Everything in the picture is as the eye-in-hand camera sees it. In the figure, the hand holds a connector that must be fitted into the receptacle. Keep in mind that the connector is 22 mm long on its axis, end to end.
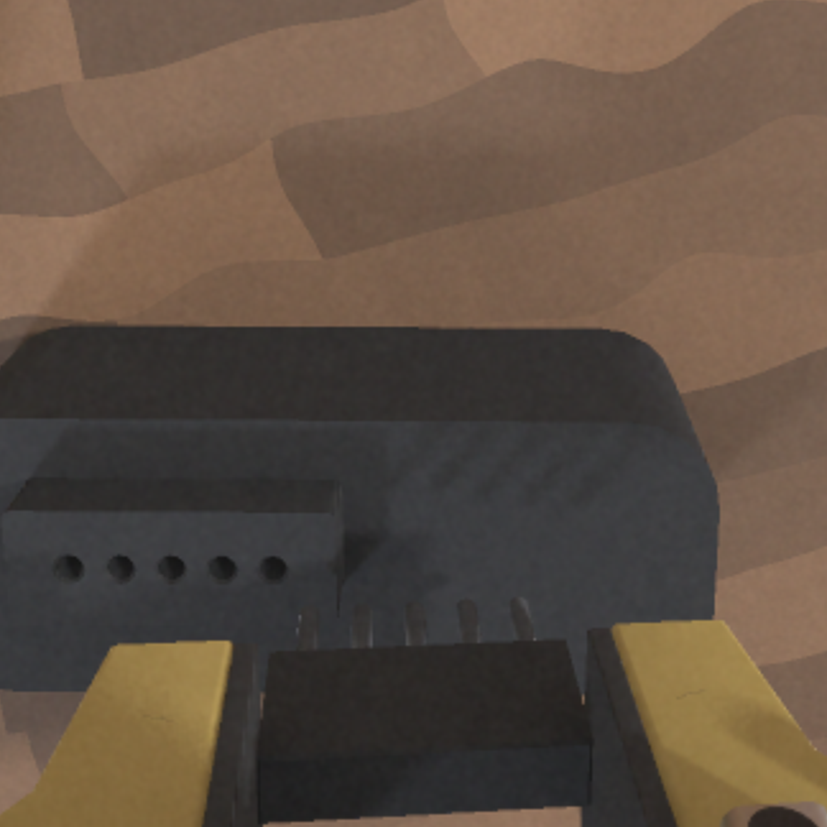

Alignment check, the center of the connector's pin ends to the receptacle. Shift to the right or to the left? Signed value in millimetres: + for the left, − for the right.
24.3
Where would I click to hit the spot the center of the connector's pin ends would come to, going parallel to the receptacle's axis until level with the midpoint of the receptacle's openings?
(415, 595)
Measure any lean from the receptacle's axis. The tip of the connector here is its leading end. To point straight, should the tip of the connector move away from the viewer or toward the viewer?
toward
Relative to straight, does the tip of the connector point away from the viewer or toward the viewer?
away
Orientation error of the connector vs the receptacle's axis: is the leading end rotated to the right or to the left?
left
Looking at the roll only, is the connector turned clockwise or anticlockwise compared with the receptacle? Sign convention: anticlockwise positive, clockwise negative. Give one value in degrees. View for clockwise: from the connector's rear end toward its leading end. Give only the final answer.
-1
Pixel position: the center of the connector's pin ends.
(414, 610)
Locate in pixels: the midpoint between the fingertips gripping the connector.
(423, 756)
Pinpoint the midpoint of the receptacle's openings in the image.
(170, 569)
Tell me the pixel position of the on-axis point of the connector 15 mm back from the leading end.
(422, 719)
